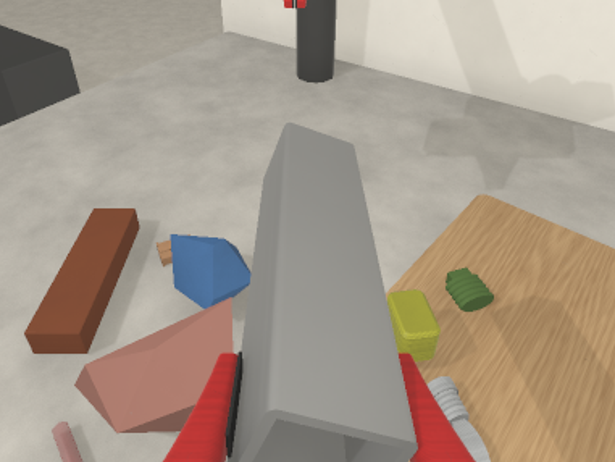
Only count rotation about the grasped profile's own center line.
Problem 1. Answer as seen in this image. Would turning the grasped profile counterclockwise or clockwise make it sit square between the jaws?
Counterclockwise
